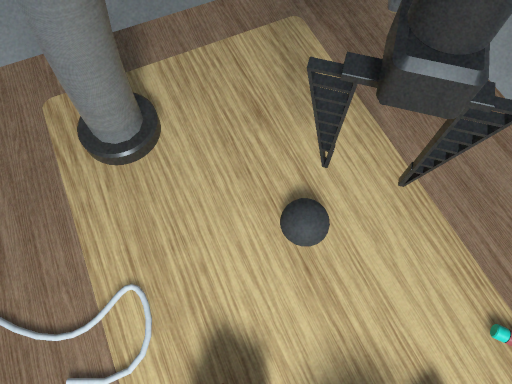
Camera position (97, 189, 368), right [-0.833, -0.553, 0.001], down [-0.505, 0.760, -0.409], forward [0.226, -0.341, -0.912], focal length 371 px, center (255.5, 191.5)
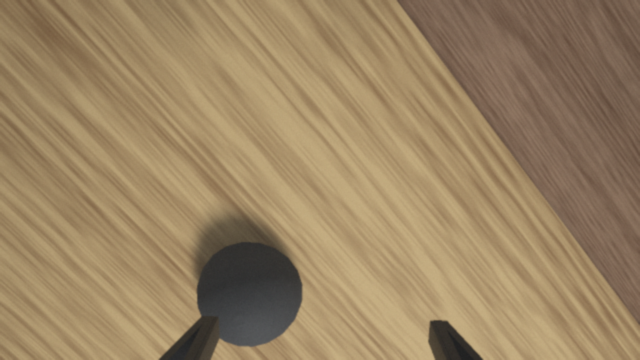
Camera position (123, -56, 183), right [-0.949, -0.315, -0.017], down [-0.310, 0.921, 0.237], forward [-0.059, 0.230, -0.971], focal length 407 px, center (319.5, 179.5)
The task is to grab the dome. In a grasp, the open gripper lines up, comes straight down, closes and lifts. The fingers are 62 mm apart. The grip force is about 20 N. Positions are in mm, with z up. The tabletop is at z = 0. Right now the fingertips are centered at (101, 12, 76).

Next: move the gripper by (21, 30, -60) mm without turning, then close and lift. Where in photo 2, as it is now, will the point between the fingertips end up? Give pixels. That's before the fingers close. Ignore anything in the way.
(259, 291)

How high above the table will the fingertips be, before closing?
16 mm

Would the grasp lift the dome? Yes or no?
No

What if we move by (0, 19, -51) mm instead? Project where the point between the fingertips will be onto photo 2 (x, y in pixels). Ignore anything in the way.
(310, 296)

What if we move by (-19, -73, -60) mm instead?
(427, 102)

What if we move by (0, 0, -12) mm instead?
(323, 307)
